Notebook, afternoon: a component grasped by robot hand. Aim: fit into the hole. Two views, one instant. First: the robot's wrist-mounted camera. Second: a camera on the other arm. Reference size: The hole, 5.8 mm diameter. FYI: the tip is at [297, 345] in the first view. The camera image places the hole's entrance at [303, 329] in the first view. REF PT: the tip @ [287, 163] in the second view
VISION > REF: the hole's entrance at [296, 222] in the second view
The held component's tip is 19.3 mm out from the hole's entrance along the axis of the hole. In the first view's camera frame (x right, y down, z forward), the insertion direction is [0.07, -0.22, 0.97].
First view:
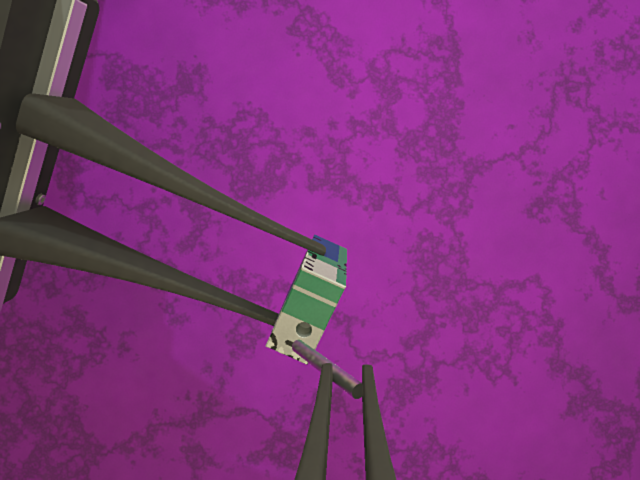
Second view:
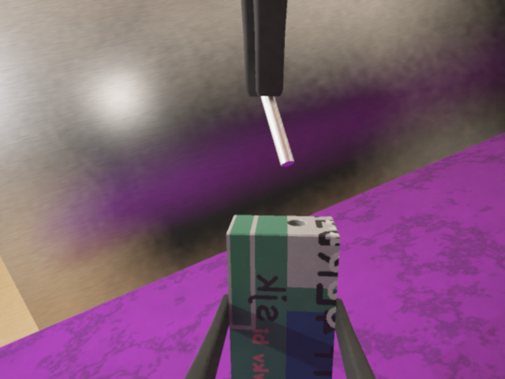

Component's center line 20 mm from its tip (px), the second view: [270, 107]
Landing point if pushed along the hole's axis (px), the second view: [286, 224]
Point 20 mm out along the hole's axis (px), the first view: [297, 356]
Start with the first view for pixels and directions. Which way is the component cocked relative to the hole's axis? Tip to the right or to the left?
Left
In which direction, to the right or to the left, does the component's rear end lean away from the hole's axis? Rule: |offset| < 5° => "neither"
Right
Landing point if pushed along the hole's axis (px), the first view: [304, 321]
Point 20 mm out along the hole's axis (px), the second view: [298, 160]
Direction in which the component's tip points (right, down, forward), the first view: [-0.51, -0.14, 0.85]
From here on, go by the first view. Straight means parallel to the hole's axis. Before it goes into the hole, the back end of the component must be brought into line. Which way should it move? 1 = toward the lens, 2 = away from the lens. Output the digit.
2
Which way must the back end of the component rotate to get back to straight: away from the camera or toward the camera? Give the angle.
Away from the camera, 12.4°
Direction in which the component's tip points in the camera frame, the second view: [0.24, 0.93, -0.29]
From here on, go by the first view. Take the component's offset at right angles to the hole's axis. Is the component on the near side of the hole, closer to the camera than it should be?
Yes
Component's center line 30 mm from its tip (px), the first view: [353, 387]
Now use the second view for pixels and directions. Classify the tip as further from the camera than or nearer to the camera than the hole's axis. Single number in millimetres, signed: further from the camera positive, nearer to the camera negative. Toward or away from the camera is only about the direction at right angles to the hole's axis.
-1
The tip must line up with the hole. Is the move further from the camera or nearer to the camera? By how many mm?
Further, 1 mm
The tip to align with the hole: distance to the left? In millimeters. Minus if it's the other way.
-3
